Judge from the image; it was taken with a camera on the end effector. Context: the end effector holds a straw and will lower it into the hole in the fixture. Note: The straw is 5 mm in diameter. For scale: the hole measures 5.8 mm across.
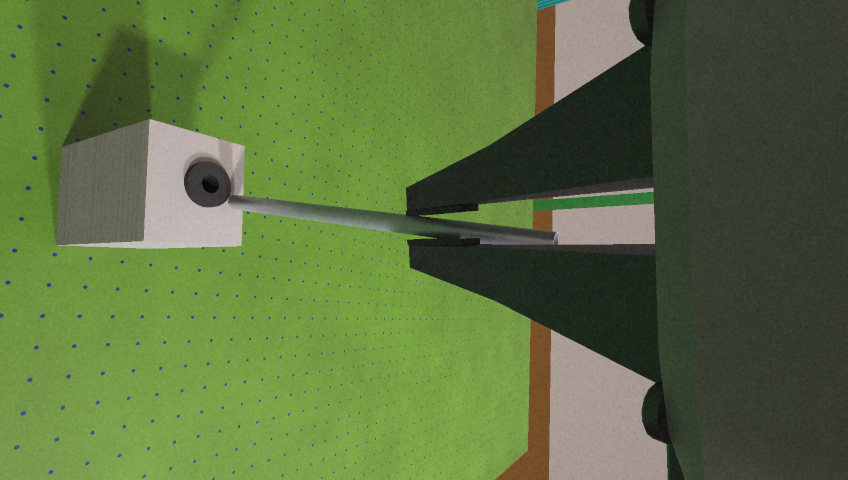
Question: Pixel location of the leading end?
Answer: [234, 202]
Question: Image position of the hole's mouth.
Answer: [210, 184]
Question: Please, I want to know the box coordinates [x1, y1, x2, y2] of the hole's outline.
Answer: [202, 175, 218, 193]
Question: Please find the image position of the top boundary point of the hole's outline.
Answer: [208, 175]
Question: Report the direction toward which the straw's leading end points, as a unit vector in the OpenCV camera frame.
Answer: [-0.86, -0.13, 0.50]
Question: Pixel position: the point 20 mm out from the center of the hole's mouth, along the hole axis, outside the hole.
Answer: [250, 178]
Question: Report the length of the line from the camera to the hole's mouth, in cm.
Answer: 15.4 cm
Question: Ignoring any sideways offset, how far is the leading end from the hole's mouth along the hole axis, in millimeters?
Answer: 1.1 mm
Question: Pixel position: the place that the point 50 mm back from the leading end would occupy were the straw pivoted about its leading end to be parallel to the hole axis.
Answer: [347, 189]
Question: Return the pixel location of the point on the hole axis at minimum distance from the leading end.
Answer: [212, 184]
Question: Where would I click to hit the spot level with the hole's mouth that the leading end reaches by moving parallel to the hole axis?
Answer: [232, 202]
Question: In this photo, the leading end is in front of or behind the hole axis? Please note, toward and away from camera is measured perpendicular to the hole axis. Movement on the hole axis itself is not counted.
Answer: behind
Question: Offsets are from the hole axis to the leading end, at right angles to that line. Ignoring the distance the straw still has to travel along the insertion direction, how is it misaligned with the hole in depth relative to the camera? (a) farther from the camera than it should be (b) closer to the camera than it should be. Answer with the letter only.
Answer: a
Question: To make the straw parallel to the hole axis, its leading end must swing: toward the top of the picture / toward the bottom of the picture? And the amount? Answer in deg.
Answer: down, 9°
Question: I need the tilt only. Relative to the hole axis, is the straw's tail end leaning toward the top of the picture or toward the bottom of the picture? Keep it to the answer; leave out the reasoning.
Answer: down
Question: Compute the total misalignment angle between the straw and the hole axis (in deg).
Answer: 9°
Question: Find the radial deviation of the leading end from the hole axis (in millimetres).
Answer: 9.5 mm
